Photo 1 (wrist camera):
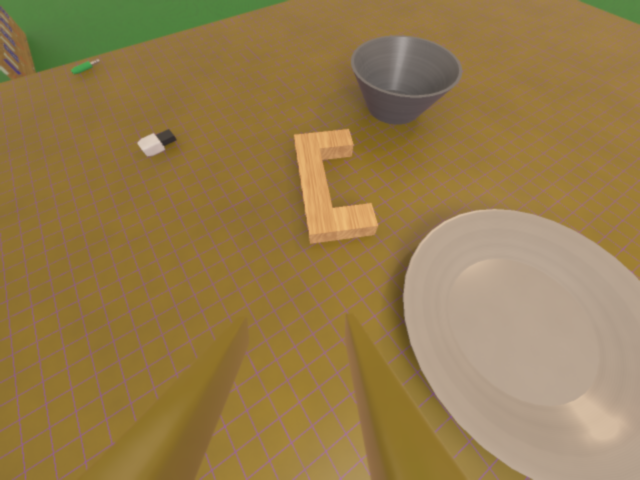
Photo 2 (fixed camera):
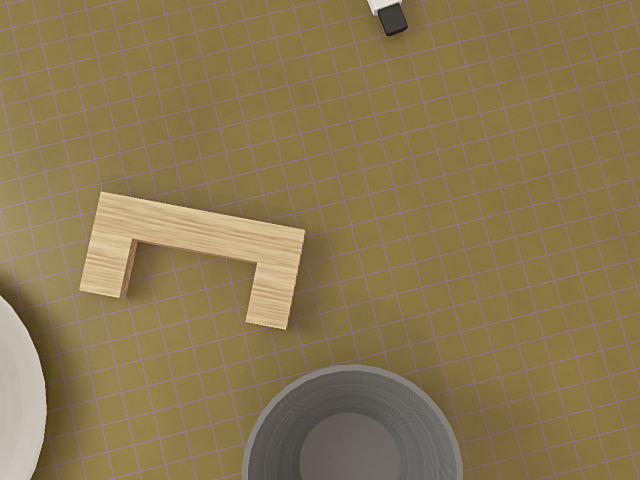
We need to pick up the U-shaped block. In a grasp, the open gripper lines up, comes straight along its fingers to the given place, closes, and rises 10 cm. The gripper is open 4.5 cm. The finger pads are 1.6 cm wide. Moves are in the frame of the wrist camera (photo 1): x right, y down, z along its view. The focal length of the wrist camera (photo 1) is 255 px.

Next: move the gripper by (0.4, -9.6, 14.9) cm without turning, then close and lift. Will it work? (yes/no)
yes
